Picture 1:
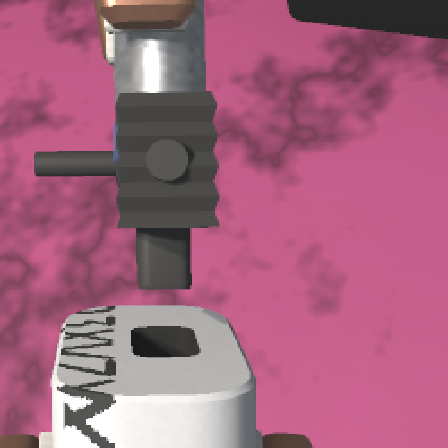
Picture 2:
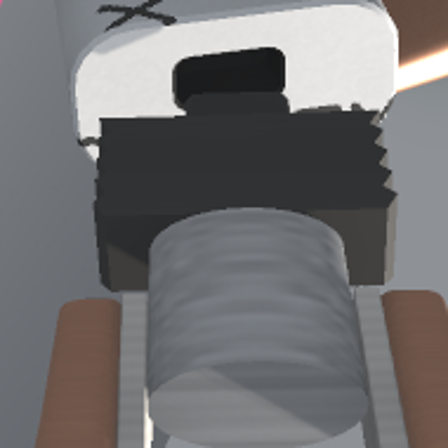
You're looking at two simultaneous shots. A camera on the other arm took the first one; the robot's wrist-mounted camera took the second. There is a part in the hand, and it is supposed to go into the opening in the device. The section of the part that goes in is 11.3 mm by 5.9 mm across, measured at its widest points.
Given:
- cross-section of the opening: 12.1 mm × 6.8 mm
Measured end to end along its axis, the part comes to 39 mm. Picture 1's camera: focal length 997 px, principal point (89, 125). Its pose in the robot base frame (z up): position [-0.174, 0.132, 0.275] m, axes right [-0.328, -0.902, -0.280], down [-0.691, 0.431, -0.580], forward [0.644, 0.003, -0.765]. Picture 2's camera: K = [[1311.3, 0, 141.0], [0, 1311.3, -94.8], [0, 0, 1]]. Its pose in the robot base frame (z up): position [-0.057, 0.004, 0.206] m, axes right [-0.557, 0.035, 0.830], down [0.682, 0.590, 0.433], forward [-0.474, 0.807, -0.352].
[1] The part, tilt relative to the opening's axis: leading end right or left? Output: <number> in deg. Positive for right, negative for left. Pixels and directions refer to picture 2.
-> 8.9

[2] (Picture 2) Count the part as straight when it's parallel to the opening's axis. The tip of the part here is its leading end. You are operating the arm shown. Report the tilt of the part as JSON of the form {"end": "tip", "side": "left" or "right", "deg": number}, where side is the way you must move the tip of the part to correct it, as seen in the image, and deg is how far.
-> {"end": "tip", "side": "left", "deg": 8.9}

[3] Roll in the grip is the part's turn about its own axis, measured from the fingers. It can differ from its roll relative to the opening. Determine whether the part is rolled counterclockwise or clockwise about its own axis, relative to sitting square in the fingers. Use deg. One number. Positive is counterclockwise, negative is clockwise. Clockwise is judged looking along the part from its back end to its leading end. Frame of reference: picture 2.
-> 0.0
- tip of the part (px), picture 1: (163, 286)
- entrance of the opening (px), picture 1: (164, 340)
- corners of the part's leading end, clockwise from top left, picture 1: (137, 284), (184, 284), (190, 289), (140, 289)
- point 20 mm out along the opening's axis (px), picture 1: (162, 168)
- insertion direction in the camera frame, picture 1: [0.02, 1.00, 0.06]
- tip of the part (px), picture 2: (236, 113)
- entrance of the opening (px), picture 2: (229, 79)
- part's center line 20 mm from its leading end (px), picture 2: (245, 244)
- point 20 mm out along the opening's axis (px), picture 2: (268, 197)
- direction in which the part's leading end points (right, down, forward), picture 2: [0.02, -0.48, 0.87]
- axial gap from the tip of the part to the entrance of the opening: 0.62 cm
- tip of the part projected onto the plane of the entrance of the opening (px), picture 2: (225, 79)
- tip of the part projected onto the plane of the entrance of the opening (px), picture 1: (163, 339)
